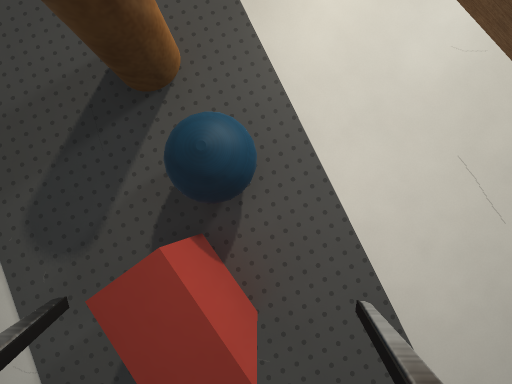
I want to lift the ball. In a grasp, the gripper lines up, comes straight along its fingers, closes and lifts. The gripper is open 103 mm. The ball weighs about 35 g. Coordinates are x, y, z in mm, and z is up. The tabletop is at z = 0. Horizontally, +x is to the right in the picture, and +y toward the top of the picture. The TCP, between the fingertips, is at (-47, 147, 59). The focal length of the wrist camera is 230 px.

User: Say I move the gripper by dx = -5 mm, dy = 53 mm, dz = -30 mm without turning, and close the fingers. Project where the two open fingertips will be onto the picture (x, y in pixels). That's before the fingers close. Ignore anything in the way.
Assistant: (114, 171) and (315, 172)

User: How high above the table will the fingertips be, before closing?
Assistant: 29 mm

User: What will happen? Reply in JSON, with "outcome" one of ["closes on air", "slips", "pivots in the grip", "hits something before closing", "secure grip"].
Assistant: {"outcome": "secure grip"}
